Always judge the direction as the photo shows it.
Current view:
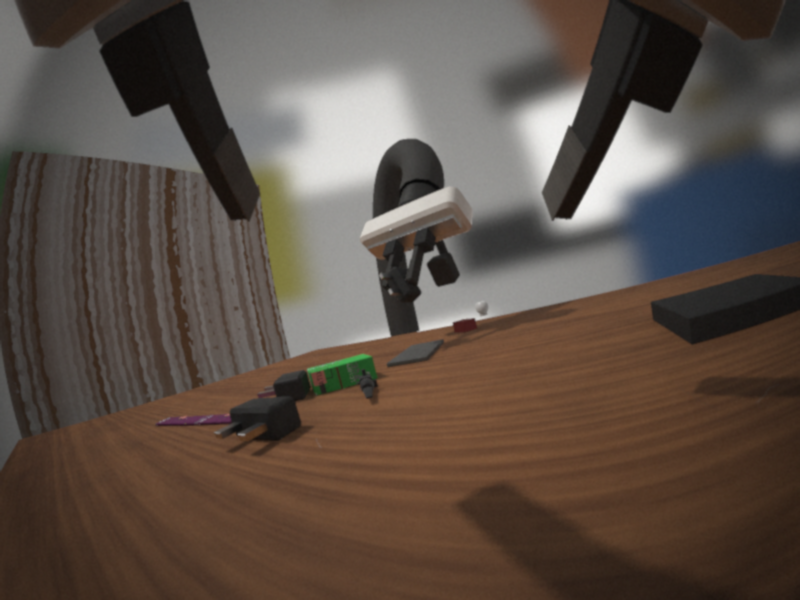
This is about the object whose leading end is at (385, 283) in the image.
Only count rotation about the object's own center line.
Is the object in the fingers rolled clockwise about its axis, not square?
no
